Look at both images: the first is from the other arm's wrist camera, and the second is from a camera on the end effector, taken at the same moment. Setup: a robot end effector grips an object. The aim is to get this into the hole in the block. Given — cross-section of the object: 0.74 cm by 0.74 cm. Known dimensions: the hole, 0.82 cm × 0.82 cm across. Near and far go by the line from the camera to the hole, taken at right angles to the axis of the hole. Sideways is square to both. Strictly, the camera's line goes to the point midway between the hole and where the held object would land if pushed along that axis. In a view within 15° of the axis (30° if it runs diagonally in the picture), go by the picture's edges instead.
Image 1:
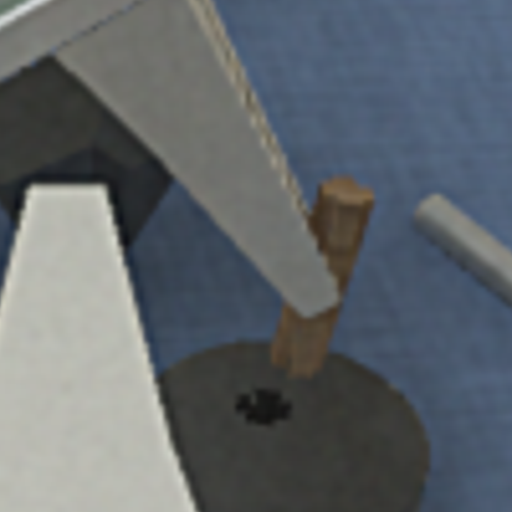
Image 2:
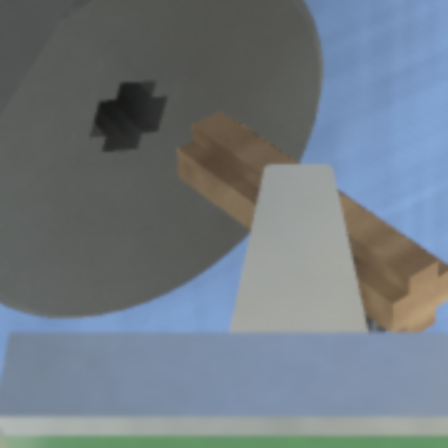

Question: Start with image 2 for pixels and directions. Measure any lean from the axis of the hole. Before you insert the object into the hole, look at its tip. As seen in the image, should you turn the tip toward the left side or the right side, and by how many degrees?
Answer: The right side, 8 degrees
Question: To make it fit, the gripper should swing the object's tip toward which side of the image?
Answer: Right
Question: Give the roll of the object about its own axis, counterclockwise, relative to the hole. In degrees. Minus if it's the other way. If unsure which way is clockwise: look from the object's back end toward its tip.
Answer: +17
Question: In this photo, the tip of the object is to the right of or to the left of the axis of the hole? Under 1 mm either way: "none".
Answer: Right
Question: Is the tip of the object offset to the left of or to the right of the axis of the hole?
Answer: Right
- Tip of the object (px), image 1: (295, 361)
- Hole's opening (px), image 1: (263, 407)
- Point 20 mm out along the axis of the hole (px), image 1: (278, 305)
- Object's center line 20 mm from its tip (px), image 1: (329, 252)
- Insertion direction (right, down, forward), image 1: [-0.04, 0.76, 0.65]
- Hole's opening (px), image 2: (129, 116)
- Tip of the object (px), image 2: (207, 148)
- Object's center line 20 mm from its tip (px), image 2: (343, 244)
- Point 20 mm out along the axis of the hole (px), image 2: (233, 227)
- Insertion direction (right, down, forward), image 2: [-0.55, -0.54, 0.64]
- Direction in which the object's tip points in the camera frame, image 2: [-0.66, -0.45, 0.60]
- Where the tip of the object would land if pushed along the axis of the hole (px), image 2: (162, 101)
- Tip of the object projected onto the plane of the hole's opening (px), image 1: (288, 405)
